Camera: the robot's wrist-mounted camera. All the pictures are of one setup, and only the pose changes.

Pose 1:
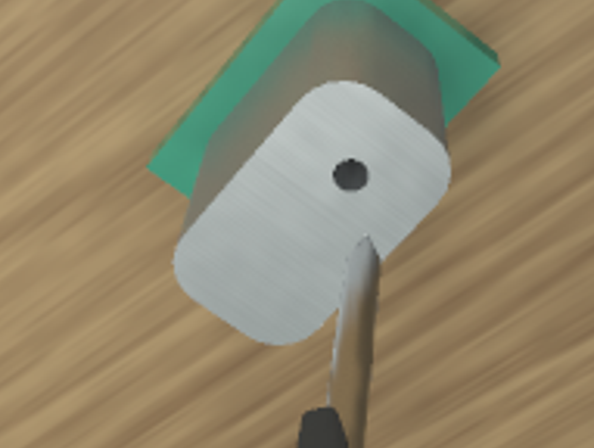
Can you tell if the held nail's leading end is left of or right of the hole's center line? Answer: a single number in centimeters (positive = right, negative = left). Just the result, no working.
0.3
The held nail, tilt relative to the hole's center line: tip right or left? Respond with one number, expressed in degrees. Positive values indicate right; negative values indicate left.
3
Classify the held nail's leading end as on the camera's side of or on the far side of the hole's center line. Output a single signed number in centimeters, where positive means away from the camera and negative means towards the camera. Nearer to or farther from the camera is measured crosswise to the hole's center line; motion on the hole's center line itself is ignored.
0.1
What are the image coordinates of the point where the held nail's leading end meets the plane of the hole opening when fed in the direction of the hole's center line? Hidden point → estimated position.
[367, 181]

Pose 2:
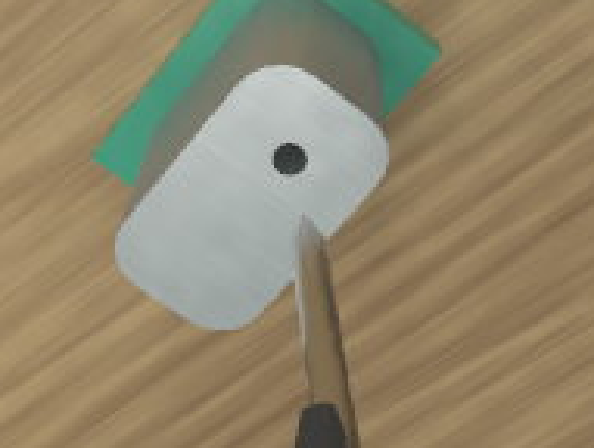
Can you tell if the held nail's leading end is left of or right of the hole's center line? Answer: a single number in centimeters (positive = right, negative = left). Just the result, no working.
0.3
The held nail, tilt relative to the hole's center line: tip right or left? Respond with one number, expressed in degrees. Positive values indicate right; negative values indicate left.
-6
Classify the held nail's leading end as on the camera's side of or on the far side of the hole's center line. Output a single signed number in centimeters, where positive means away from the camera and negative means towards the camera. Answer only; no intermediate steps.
-0.1
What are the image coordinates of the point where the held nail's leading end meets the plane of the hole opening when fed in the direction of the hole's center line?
[307, 154]

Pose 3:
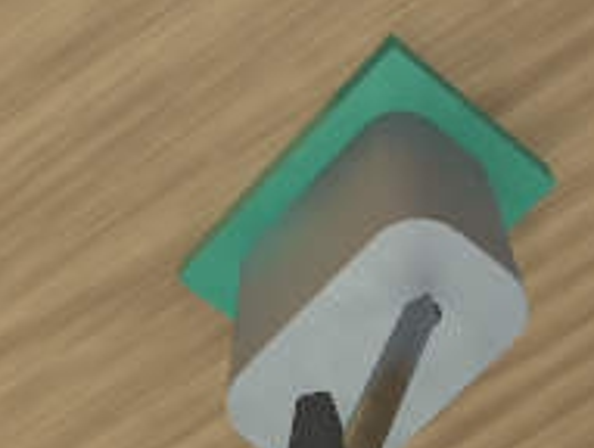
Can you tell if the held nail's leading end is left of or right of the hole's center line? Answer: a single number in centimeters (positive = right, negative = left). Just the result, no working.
0.2
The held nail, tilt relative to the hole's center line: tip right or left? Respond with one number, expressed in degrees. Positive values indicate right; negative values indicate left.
14
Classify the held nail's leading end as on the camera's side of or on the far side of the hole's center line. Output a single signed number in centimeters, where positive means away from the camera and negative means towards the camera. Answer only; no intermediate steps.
-0.5
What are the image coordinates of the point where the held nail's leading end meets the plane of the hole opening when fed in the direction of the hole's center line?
[427, 289]
